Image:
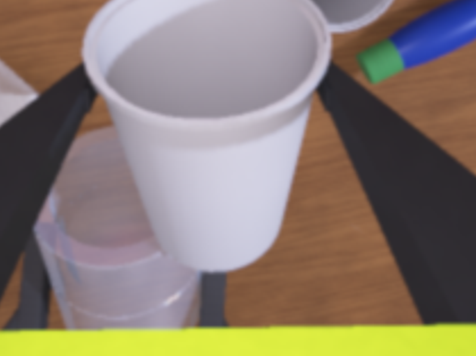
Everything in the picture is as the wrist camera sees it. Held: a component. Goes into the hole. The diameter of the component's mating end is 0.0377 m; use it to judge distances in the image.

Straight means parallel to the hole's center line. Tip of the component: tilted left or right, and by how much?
Right by 2°
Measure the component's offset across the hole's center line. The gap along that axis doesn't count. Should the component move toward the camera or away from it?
away
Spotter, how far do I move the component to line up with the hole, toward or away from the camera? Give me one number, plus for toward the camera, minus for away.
-12.8 mm
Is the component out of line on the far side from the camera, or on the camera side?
On the camera side, 12.8 mm.
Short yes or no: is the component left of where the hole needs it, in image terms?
No
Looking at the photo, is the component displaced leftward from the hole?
No
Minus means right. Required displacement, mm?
28.1 mm
